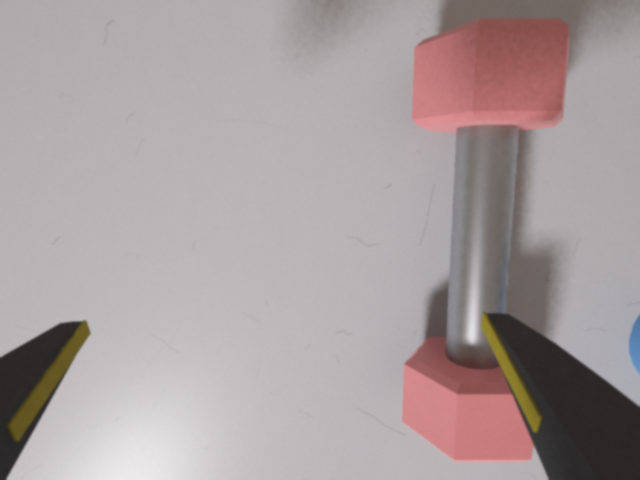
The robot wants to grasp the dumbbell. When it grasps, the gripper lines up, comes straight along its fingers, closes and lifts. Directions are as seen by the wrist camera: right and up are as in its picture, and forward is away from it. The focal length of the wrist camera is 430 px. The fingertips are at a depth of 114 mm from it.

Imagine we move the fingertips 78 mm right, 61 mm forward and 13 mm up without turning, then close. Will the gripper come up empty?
Yes.

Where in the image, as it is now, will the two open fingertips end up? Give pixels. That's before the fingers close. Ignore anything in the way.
(361, 263) and (616, 258)

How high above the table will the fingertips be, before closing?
37 mm

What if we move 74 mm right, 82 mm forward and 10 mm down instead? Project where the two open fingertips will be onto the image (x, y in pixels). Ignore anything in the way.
(347, 312) and (576, 307)
